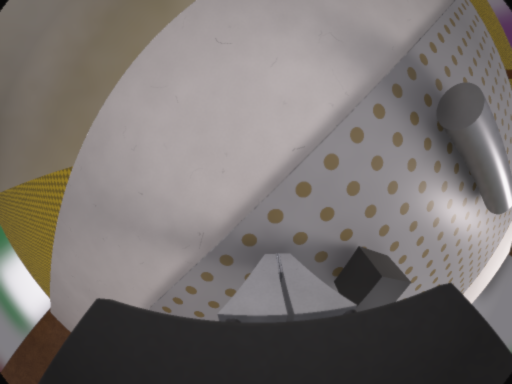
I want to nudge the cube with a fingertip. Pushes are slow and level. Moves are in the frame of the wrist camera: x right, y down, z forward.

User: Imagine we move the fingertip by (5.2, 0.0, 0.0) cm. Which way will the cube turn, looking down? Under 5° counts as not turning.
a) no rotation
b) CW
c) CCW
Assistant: b
